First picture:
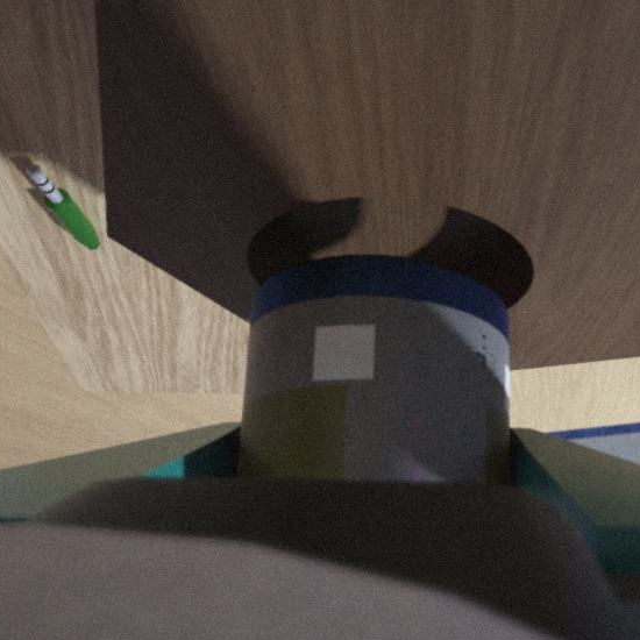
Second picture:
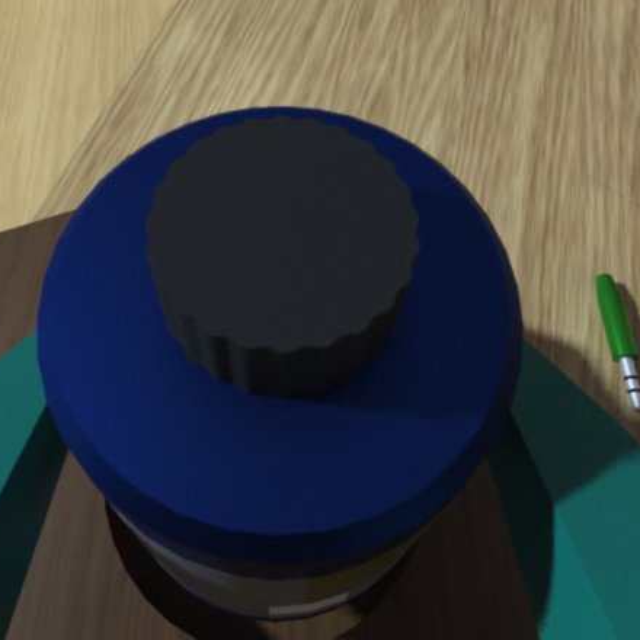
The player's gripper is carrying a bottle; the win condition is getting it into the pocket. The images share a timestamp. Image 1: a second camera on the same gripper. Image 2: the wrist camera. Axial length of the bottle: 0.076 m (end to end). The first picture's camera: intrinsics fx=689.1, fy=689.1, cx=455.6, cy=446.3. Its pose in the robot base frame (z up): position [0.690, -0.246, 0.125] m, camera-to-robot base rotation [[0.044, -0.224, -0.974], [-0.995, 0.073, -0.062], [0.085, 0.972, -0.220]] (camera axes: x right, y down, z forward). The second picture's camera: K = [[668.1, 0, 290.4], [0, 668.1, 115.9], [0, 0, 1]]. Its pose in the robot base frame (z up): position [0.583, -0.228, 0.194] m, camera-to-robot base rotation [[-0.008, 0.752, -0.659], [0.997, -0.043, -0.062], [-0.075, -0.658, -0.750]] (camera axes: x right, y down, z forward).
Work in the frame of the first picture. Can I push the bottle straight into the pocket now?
Yes. It's lined up and straight, so slide it straight in.

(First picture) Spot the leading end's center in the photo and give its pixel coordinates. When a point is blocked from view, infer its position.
(382, 312)

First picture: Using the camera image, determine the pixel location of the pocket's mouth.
(392, 277)

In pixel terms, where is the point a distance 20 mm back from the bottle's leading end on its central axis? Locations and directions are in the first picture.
(379, 396)

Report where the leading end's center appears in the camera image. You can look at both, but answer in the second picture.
(278, 435)

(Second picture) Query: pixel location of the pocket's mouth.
(268, 448)

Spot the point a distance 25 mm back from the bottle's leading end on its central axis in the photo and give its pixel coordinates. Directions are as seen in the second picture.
(279, 389)

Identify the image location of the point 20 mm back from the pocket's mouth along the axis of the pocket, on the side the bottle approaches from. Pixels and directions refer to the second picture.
(267, 415)

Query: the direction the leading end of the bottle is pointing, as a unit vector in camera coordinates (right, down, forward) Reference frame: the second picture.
[-0.02, 0.66, 0.75]

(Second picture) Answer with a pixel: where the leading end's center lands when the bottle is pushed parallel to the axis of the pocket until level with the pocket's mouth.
(278, 448)

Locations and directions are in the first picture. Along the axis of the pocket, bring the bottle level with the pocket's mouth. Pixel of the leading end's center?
(383, 277)

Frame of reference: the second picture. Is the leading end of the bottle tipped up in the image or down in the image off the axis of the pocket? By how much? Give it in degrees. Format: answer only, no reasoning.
0 degrees
